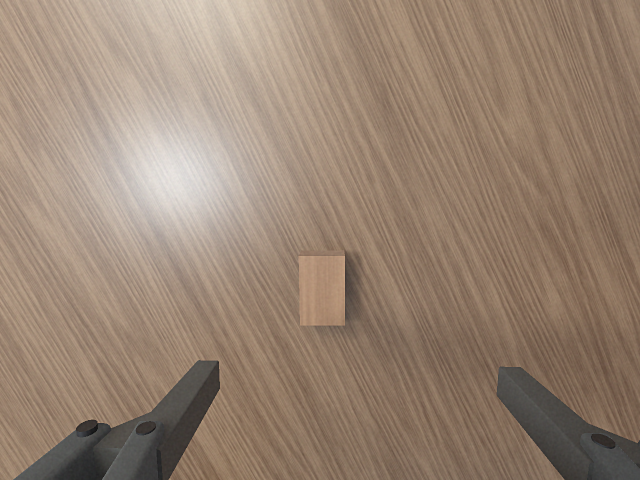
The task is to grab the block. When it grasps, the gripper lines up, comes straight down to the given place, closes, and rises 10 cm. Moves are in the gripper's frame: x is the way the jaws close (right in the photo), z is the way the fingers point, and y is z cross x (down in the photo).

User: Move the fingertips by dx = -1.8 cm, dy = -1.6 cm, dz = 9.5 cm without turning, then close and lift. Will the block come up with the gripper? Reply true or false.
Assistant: true
